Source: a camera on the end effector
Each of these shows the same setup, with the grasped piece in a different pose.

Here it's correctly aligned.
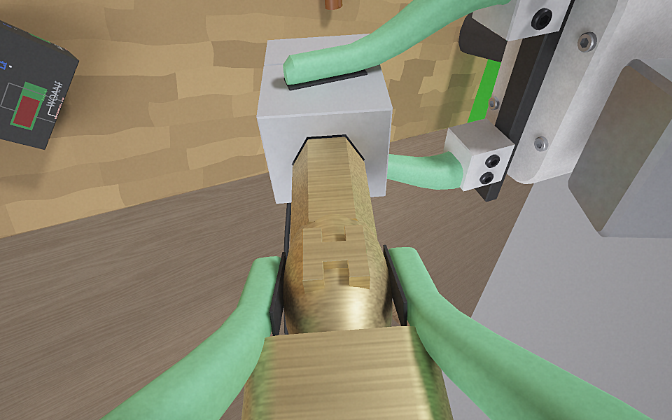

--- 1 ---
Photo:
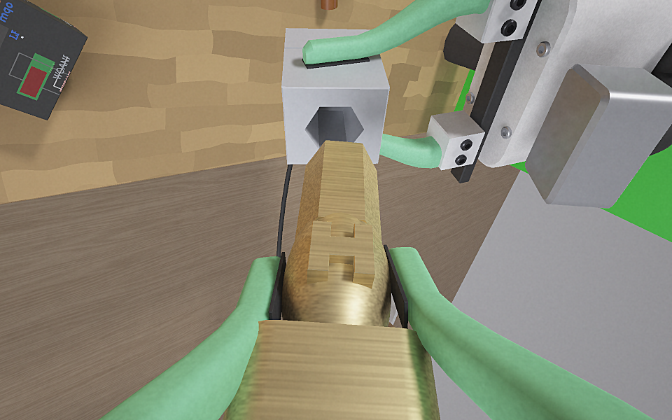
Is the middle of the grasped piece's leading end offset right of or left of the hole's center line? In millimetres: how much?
Right, 0.9 mm
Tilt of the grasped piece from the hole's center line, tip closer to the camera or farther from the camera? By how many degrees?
Farther, 3°
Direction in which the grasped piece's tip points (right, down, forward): [0.03, -0.70, 0.71]

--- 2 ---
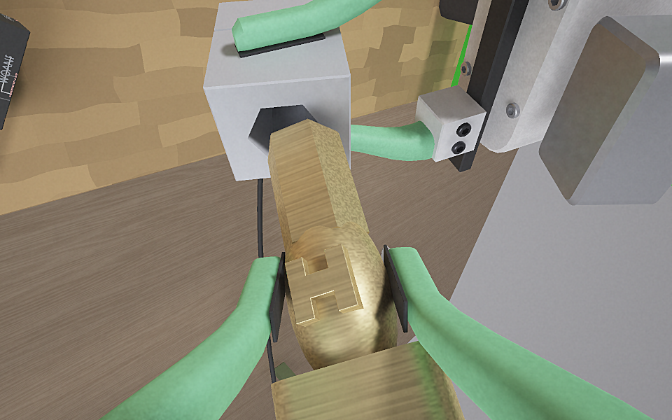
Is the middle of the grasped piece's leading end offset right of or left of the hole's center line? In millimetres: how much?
Right, 3.6 mm
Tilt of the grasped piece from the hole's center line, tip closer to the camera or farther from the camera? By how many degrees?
Closer, 11°
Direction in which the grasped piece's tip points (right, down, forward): [-0.24, -0.87, 0.43]

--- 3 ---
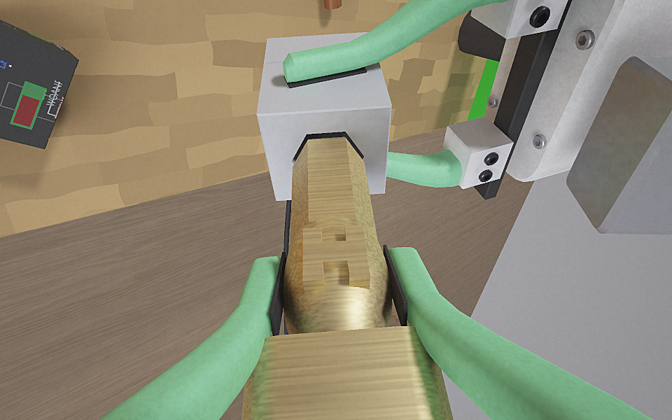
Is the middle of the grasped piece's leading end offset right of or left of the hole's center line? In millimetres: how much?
0.0 mm
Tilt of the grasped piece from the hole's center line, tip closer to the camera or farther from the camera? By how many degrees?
0°
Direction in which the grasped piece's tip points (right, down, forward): [-0.06, -0.74, 0.67]

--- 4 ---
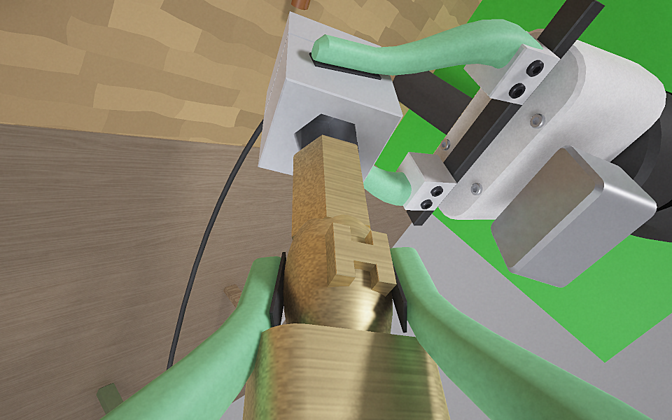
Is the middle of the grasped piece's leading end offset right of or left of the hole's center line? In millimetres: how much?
Left, 0.1 mm
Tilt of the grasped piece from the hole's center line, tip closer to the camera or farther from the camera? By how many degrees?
0°
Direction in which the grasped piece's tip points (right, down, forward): [-0.06, -0.74, 0.67]

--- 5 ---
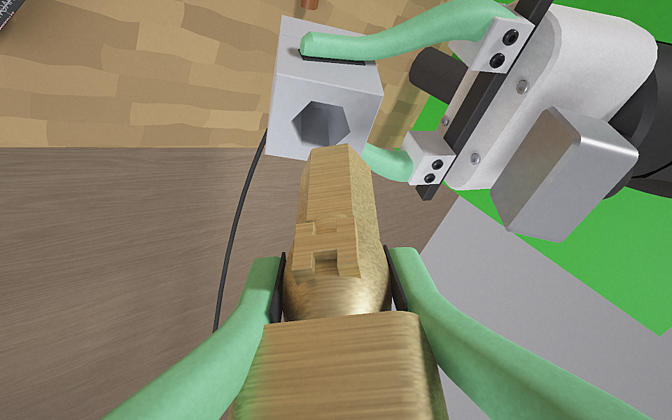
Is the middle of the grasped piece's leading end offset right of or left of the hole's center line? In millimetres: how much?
Right, 3.1 mm
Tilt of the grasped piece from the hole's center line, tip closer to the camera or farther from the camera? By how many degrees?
Farther, 6°
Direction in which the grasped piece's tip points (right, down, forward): [-0.01, -0.67, 0.74]

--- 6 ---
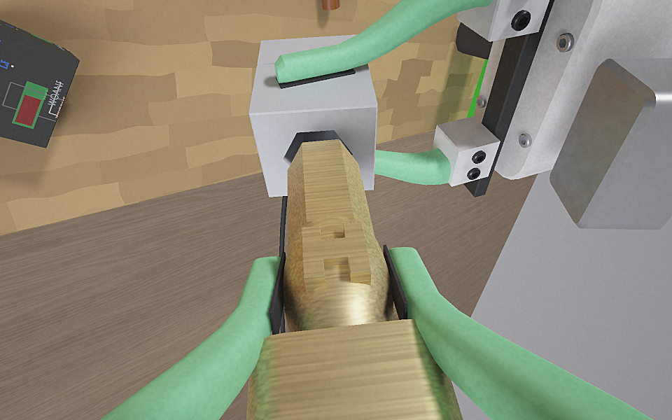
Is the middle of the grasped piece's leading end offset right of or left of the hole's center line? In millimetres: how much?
Right, 1.2 mm
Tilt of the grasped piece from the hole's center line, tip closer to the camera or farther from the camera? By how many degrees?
Farther, 2°
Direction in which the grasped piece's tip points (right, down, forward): [-0.10, -0.71, 0.69]

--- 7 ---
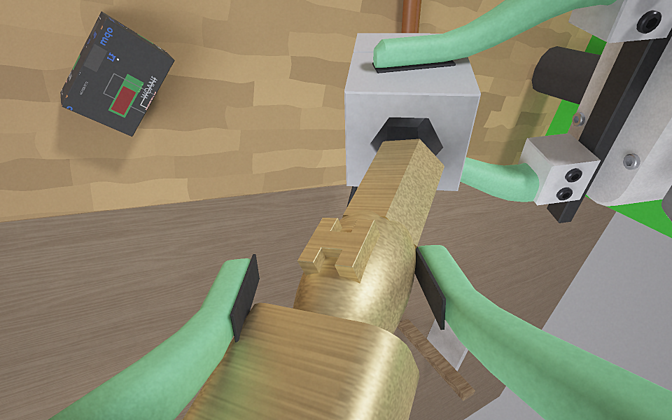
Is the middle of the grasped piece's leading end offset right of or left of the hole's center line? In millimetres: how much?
Right, 0.5 mm
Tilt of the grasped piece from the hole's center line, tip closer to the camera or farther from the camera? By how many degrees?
Closer, 2°
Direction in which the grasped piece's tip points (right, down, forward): [0.38, -0.69, 0.62]
